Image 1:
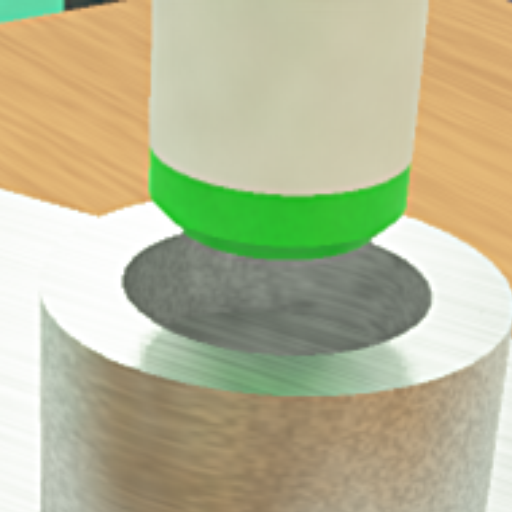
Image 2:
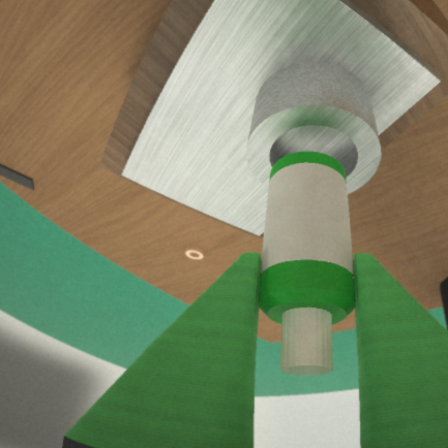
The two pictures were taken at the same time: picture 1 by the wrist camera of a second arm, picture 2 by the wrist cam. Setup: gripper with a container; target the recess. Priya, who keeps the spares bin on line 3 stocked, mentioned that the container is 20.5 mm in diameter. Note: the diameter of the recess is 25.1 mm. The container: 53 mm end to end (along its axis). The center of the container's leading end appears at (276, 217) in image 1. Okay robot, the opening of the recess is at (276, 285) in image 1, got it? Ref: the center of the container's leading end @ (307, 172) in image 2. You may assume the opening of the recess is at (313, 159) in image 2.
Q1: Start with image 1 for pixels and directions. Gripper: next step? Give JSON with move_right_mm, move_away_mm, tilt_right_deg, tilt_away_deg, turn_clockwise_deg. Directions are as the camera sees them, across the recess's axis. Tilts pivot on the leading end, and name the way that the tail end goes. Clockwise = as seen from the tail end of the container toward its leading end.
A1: {"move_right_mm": 0.4, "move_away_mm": -1.5, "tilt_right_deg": 0, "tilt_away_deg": 0, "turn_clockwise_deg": 0}
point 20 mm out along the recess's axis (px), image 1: (294, 38)
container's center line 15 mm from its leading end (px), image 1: (288, 30)
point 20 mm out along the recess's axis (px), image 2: (313, 216)
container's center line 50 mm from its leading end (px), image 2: (306, 357)
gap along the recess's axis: 5.1 mm
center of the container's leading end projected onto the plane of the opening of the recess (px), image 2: (308, 159)
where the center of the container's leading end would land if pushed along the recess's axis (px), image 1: (272, 276)
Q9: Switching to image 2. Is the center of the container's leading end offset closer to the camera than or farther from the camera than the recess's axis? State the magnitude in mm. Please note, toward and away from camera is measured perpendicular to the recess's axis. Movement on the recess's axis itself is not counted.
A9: farther, 0.2 mm
